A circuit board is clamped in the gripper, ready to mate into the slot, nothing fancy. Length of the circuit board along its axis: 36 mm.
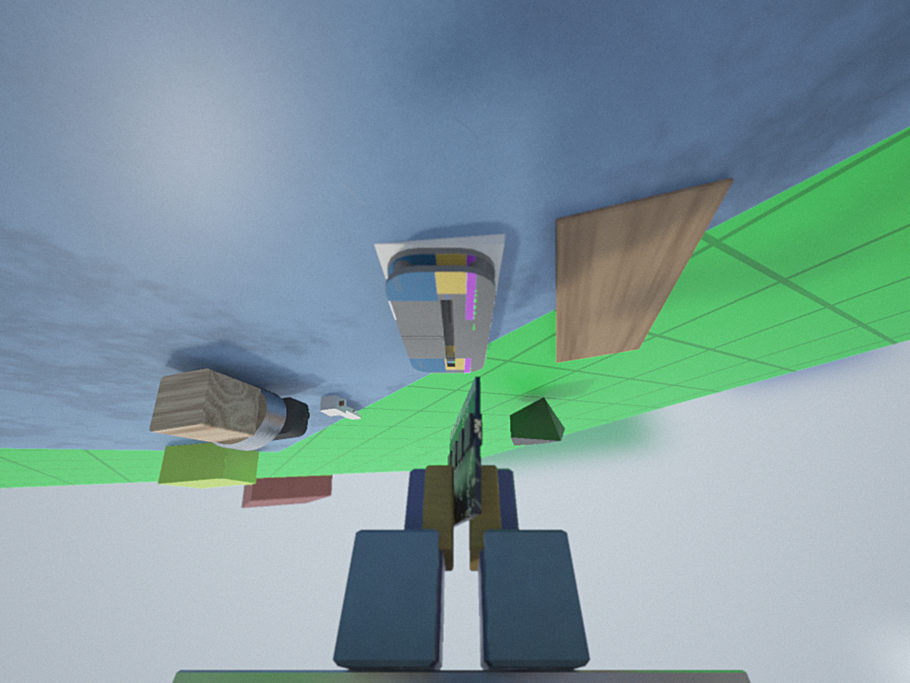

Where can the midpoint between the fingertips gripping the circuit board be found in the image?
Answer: (461, 481)
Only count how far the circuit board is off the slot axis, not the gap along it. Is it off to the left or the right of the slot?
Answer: right
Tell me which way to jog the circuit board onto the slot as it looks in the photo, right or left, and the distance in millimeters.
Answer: Left, 4.9 millimeters
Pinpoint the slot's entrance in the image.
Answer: (449, 340)
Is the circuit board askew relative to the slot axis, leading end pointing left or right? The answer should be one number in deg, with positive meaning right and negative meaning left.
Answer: +1.2
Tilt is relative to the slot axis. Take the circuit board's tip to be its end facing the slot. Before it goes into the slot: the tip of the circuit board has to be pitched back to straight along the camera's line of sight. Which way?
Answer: Toward the lens
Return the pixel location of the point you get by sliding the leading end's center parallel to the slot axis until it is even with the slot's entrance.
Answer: (462, 338)
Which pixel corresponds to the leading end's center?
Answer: (462, 410)
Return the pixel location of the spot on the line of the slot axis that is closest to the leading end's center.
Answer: (448, 411)
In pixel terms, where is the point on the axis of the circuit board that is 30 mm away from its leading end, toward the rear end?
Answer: (460, 503)
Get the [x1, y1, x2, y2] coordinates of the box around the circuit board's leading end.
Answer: [450, 376, 480, 433]
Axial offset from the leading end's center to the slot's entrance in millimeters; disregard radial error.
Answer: 27.2 mm
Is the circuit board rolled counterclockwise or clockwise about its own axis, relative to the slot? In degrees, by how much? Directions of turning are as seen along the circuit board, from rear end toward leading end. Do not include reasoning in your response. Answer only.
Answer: Clockwise, 8.6 degrees
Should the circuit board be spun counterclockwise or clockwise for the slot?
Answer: Counterclockwise
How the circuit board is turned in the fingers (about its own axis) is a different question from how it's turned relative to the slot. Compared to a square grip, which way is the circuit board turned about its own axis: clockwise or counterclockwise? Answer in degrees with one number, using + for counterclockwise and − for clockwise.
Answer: -8.7
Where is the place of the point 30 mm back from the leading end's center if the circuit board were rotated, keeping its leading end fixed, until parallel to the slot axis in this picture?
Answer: (462, 504)
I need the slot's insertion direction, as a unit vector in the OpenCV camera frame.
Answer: [0.00, -0.92, 0.40]
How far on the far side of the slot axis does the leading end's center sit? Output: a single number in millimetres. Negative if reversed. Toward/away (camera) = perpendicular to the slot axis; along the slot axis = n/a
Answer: -1.2
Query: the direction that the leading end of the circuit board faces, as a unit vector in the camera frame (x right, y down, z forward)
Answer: [0.02, -0.87, 0.50]
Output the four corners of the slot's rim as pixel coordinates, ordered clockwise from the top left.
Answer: (440, 299), (452, 299), (455, 367), (447, 367)
